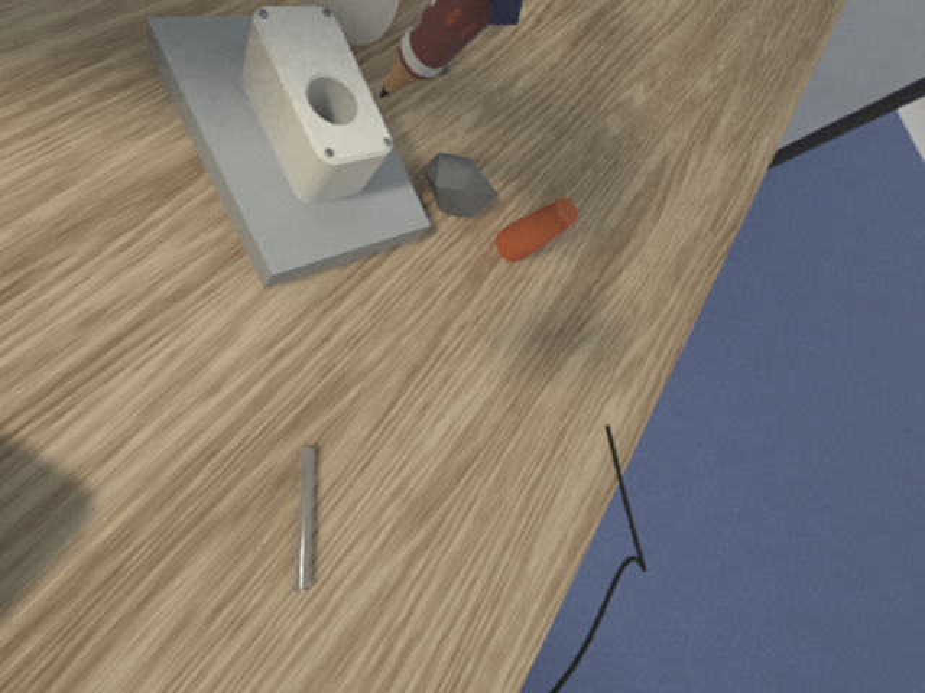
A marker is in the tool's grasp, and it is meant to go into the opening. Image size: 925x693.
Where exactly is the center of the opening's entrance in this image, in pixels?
(334, 99)

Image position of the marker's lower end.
(381, 96)

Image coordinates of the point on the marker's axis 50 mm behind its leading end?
(430, 44)

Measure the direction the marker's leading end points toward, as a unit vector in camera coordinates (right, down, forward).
[-0.53, -0.02, 0.85]

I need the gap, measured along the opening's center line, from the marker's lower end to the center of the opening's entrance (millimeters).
23 mm

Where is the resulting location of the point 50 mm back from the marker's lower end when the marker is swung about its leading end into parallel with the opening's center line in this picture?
(427, 18)

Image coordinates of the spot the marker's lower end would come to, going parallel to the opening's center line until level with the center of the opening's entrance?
(365, 123)

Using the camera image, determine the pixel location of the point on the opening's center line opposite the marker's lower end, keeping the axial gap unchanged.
(348, 69)

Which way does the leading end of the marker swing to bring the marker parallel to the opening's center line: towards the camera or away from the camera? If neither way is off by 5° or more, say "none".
Towards

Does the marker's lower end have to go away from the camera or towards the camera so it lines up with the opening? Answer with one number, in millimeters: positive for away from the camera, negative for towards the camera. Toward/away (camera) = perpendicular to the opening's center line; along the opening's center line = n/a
1

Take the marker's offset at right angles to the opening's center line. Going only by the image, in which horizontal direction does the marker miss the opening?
Rightward

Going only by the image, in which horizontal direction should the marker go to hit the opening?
Leftward
